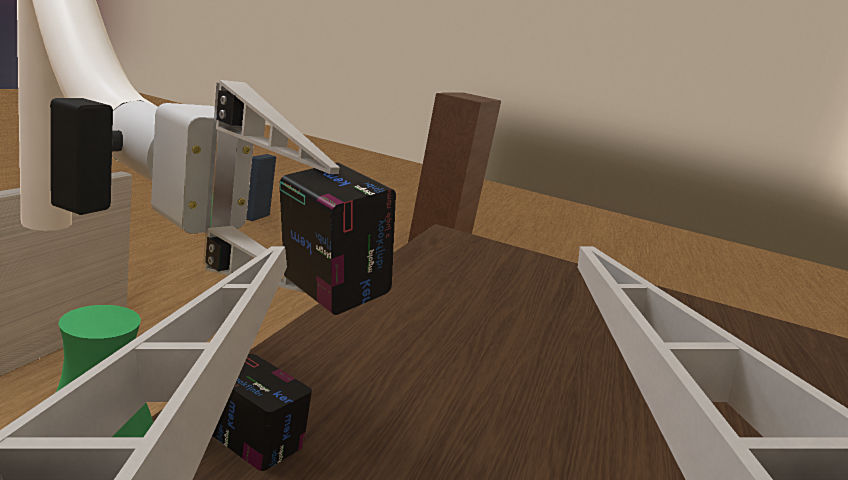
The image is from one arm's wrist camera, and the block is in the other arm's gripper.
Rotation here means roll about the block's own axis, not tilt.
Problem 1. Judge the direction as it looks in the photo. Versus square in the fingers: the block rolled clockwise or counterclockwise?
Counterclockwise

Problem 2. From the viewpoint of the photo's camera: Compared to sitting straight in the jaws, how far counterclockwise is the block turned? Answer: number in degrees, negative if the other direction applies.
12

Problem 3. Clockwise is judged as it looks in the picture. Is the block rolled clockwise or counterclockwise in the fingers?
Counterclockwise

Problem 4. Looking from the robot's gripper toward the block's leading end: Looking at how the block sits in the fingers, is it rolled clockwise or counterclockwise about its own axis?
Clockwise
